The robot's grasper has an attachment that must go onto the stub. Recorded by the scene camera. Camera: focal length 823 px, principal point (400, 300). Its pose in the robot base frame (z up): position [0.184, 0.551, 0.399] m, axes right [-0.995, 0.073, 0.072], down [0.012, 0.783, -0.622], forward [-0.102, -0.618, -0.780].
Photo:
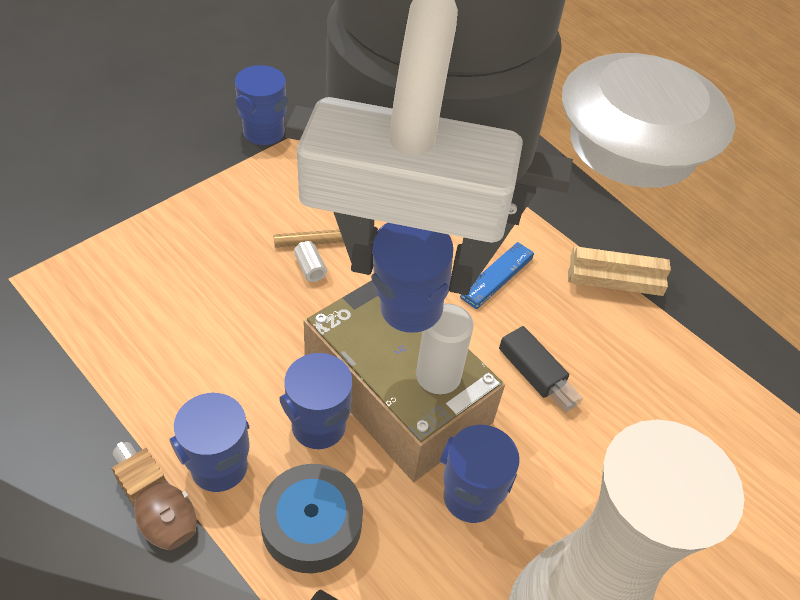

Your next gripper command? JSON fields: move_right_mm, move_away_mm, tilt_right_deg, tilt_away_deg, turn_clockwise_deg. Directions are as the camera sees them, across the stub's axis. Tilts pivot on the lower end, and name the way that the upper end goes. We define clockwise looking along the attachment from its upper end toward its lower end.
{"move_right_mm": 18.6, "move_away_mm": -0.6, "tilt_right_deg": 3, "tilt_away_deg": 6, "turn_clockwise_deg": 0}
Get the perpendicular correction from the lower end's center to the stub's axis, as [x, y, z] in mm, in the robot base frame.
[-18.0, 4.8, 0.0]
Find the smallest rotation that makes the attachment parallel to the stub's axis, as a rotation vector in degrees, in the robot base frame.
[5, -5, 0]
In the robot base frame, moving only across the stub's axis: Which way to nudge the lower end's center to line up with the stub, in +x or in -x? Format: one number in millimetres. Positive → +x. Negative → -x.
-18.0
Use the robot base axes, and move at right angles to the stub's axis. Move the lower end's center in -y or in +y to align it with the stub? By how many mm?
4.8 mm +y
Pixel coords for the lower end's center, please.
(411, 305)
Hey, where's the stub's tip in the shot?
(449, 320)
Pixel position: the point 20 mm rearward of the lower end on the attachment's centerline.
(412, 281)
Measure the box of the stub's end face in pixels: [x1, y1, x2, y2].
[429, 304, 469, 337]
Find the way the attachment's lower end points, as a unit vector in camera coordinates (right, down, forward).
[0.00, 0.55, 0.84]
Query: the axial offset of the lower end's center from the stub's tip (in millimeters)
5.4
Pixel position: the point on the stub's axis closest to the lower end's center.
(450, 313)
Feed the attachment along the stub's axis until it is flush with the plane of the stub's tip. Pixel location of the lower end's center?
(410, 312)
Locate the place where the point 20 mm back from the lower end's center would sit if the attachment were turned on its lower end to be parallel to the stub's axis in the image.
(415, 278)
